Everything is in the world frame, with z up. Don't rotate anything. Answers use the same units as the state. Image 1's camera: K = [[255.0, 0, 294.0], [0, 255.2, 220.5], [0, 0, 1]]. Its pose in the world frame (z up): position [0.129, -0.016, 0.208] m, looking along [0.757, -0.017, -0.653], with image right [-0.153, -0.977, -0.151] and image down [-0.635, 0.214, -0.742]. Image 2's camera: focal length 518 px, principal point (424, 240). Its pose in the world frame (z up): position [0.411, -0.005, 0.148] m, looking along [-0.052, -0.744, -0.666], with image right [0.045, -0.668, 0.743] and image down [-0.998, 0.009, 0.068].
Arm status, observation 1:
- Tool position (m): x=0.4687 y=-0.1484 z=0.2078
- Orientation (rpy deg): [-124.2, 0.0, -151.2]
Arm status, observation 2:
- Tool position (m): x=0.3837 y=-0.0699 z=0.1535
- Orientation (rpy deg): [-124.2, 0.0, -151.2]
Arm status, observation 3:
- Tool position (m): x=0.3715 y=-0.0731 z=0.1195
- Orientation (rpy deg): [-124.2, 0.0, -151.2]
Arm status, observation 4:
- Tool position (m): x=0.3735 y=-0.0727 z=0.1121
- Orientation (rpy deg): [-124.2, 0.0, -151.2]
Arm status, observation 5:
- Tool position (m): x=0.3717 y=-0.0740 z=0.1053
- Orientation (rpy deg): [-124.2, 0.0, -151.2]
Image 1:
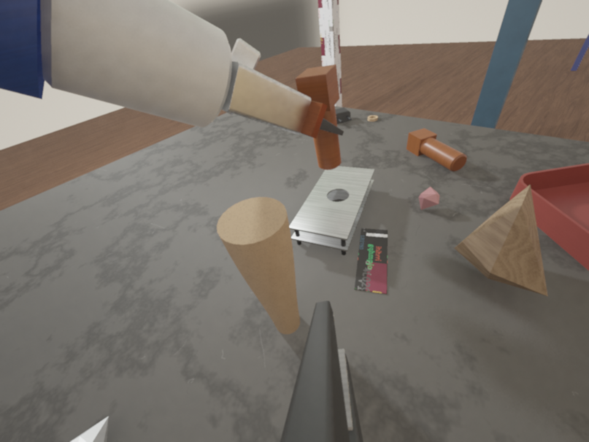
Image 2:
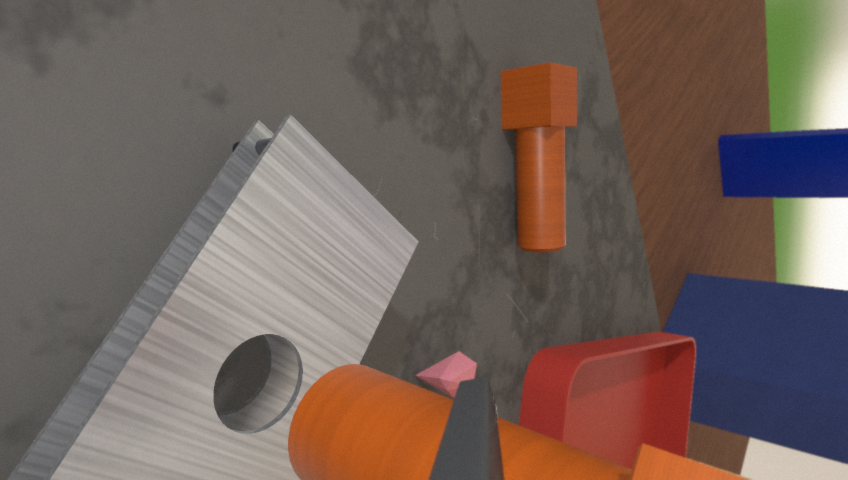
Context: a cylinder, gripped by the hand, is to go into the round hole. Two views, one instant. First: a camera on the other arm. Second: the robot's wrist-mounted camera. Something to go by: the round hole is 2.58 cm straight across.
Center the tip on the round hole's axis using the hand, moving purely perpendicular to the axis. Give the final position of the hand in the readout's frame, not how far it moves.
x=0.3683 y=-0.0802 z=0.1053
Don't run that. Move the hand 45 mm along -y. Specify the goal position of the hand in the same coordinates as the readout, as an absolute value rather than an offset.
x=0.3717 y=-0.1190 z=0.1053
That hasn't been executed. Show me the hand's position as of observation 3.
x=0.3715 y=-0.0731 z=0.1195
